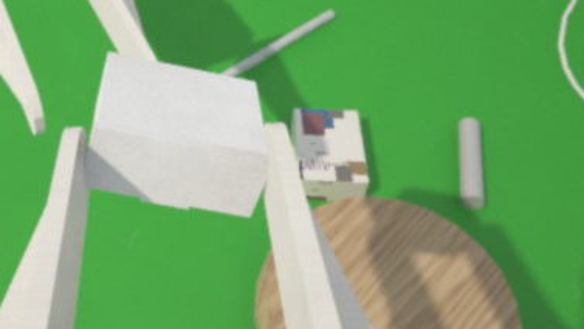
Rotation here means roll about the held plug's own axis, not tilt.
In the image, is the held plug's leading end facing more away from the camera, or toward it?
Away
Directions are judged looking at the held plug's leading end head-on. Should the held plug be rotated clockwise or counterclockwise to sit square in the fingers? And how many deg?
Clockwise, 15°
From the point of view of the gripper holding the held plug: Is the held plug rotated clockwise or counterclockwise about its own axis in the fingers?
Clockwise
